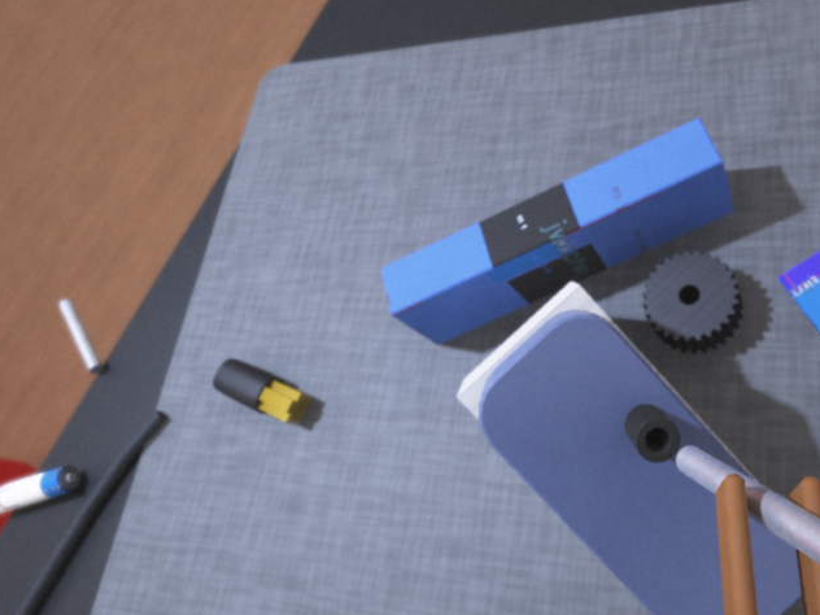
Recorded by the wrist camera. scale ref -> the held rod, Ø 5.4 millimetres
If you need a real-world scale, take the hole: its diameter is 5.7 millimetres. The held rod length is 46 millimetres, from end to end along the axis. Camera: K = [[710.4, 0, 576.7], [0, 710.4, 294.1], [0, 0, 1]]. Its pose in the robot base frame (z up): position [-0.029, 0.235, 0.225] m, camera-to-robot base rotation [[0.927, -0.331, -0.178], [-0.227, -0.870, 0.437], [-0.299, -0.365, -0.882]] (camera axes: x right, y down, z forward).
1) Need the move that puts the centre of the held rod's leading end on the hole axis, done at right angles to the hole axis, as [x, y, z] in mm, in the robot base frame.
[-1.5, -3.1, -1.4]

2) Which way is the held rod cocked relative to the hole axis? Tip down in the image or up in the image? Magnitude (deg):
1° up

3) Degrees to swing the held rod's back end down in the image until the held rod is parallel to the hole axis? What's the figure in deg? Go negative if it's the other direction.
-1

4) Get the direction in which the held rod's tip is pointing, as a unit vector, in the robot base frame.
[-0.44, 0.55, -0.71]

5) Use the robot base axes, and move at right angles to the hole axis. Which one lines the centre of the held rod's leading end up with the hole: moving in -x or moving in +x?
-x

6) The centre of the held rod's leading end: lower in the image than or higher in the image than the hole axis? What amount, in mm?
3.7 mm higher

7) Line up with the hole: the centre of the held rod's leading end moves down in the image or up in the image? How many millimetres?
3.7 mm down

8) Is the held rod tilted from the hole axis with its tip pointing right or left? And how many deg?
13° left

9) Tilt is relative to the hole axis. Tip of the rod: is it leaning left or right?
Left.

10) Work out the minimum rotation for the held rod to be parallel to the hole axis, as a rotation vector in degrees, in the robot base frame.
[-6, -11, -5]
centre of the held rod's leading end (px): [689, 459]
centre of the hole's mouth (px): [657, 440]
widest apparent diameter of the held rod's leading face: 29 px
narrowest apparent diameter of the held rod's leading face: 25 px
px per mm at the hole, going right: 4.3
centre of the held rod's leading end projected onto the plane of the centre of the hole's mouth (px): [658, 424]
